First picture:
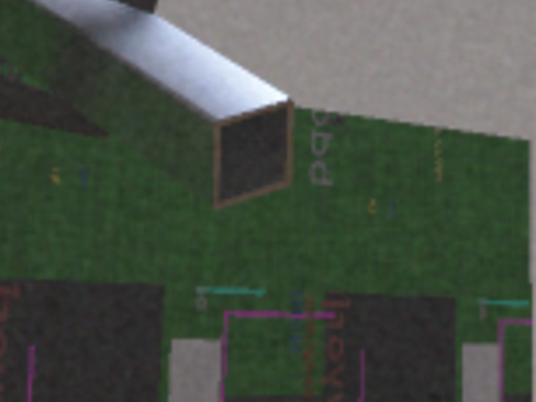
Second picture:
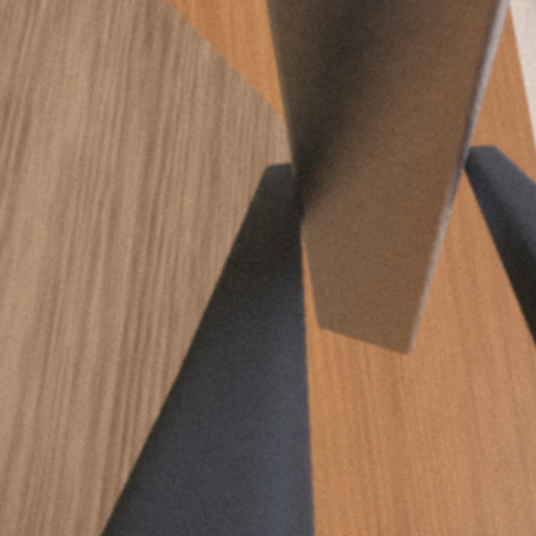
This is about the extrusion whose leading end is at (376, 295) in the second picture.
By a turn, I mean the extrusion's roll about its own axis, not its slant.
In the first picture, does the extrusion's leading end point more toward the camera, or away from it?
Toward
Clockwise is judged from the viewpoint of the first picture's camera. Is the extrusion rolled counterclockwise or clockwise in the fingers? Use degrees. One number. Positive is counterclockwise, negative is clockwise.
22
